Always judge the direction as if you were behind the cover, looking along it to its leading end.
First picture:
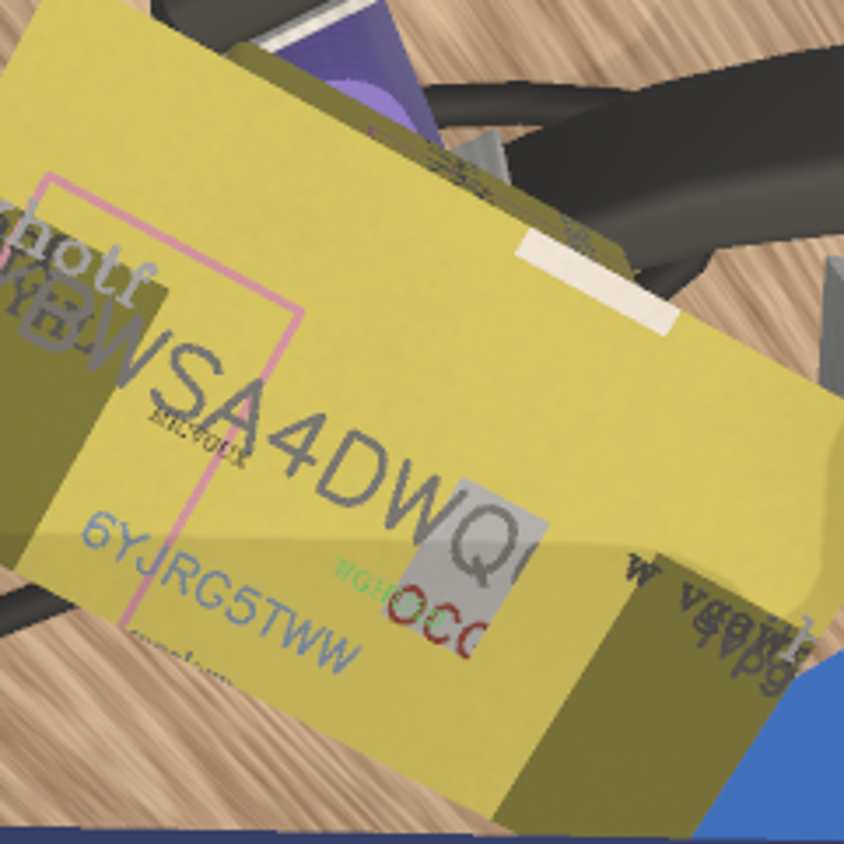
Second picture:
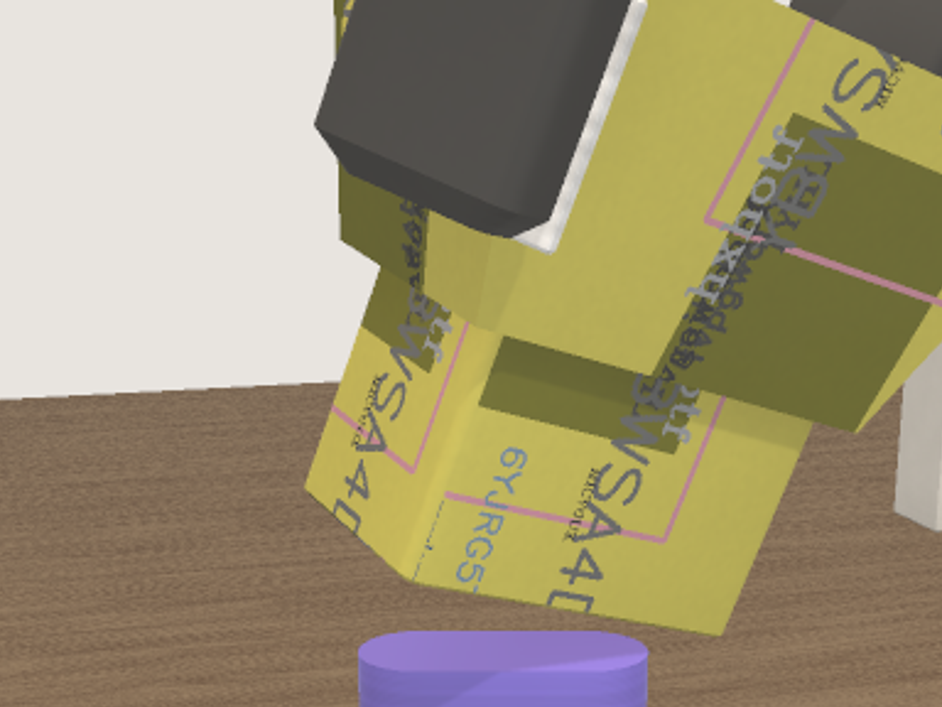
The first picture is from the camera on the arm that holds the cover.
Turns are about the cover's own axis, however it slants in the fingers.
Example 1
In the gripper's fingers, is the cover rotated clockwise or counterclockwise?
clockwise
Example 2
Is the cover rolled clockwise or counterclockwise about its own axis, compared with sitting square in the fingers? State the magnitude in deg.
clockwise, 28°
